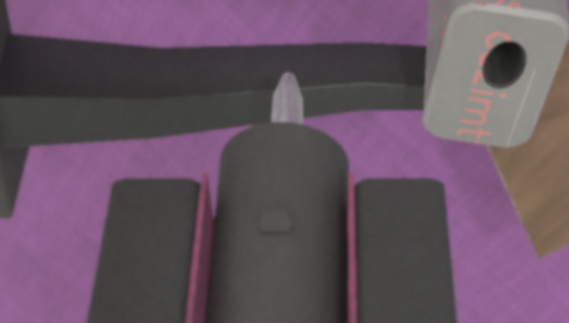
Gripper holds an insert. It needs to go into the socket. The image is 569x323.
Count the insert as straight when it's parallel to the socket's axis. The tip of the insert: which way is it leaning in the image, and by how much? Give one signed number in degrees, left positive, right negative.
5°
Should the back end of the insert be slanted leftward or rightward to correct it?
It should be slanted leftward.
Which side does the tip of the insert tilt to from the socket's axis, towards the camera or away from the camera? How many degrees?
7° towards
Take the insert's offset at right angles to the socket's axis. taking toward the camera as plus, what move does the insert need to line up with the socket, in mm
+1.2 mm
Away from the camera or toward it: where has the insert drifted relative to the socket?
Away from it
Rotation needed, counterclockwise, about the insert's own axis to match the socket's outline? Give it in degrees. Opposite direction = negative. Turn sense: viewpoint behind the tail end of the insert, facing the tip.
-7
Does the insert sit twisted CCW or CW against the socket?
It sits twisted 7° CCW.
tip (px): (288, 81)
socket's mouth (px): (504, 65)
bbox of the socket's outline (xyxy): [484, 42, 523, 86]
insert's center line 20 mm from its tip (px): (283, 197)
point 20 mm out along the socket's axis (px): (506, 168)
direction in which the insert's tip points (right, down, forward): [0.01, -0.82, 0.57]
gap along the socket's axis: 5.3 mm
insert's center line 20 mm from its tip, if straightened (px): (270, 186)
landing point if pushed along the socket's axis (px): (293, 56)
